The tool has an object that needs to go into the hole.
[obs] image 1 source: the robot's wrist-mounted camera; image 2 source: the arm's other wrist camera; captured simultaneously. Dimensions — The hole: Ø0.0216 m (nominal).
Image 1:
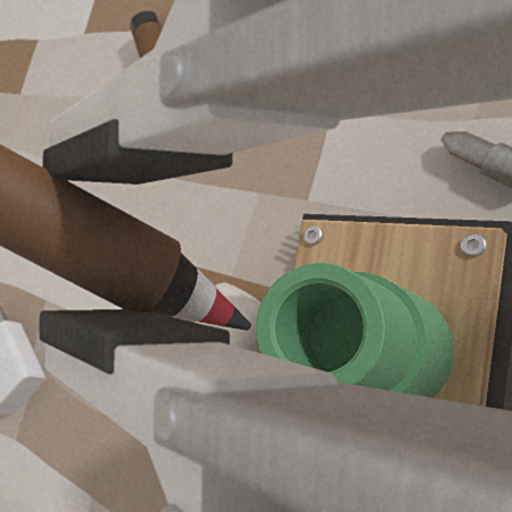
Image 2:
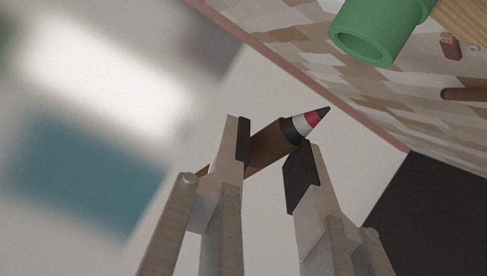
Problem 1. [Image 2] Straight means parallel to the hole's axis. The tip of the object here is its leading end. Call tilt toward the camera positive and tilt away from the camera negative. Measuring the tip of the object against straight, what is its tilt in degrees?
+24°
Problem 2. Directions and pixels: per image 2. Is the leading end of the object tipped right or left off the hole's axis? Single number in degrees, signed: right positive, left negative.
26
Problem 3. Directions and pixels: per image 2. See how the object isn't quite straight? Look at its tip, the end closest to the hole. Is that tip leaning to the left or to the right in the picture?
Right
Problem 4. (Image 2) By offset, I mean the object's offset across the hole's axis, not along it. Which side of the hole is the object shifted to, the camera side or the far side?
The far side, 2.8 mm.
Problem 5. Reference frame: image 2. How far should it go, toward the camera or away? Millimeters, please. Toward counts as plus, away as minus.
+2.8 mm
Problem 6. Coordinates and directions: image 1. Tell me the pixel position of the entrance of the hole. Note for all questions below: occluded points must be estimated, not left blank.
[315, 326]
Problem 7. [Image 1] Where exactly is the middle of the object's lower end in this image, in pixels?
[248, 326]
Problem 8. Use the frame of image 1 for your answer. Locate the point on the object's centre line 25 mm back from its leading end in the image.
[147, 273]
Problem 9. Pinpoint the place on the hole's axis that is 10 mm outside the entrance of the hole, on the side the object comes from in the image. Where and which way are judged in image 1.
[296, 321]
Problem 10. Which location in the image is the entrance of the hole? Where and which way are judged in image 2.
[358, 48]
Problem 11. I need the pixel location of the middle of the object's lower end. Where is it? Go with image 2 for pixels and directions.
[329, 107]
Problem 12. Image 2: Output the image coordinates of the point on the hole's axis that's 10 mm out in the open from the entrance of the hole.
[346, 67]
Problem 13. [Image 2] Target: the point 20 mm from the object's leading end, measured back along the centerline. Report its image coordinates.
[294, 129]
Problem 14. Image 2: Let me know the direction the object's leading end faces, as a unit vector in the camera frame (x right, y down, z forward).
[0.72, -0.49, -0.49]
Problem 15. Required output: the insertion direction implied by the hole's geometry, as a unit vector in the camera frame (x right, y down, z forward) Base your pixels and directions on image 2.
[0.52, -0.85, -0.07]
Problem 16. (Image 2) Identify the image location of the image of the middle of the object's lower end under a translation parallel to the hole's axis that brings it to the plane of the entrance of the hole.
[363, 53]
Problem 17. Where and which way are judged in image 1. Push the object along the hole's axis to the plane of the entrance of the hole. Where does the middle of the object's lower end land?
[307, 342]
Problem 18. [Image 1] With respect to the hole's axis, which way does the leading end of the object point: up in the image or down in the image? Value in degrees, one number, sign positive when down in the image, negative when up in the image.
12
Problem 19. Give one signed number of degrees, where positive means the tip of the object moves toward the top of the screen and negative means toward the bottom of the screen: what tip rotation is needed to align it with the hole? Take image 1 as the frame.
12
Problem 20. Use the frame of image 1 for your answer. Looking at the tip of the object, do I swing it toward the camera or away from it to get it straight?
Away
